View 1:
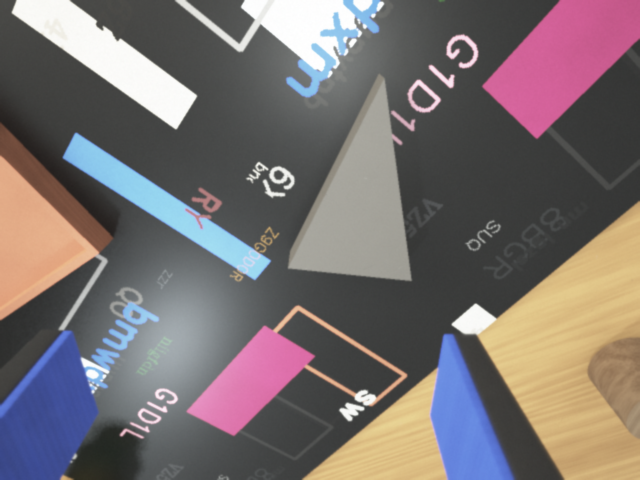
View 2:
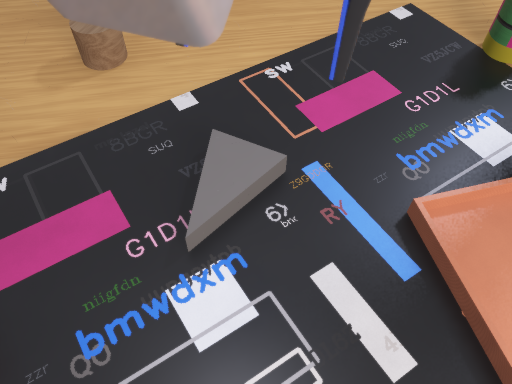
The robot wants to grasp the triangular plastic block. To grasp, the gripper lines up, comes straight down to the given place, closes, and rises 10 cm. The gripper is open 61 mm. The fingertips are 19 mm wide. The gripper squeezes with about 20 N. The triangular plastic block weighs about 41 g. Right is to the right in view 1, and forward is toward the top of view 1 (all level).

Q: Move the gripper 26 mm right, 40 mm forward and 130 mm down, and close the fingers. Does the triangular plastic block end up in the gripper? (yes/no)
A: yes

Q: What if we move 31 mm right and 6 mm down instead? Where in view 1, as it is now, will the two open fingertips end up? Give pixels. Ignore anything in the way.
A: (270, 351) and (596, 353)
